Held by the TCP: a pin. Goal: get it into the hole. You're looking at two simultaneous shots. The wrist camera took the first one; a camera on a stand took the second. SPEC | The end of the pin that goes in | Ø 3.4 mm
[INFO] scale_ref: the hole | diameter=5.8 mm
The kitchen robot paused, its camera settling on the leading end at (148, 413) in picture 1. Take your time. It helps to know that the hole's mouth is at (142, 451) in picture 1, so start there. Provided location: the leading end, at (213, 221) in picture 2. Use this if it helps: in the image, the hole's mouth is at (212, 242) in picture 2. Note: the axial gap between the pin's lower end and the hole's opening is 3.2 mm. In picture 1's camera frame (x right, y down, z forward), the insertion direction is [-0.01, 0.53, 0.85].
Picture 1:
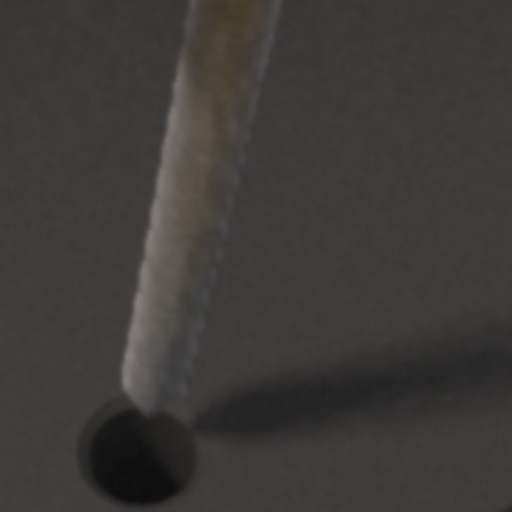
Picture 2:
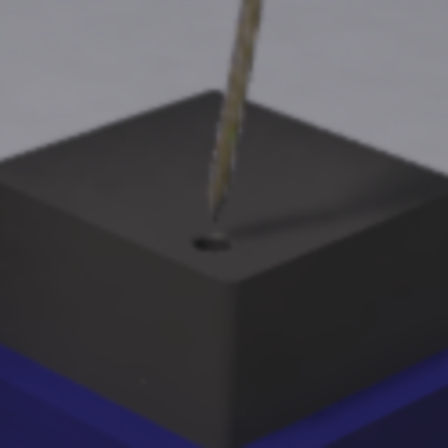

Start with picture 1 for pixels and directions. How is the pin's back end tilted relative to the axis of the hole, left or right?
Right
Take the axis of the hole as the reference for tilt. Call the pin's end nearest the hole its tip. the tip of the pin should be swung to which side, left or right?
right
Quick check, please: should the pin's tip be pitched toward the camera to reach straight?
Yes
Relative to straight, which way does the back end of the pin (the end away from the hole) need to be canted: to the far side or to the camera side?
Far side
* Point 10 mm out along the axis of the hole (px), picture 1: (140, 360)
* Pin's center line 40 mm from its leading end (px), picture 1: (224, 54)
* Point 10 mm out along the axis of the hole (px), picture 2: (214, 180)
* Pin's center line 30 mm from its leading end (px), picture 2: (245, 42)
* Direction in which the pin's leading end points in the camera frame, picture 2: [-0.14, 0.92, 0.37]
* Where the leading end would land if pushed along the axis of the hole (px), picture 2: (212, 240)
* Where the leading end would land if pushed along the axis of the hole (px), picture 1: (148, 441)
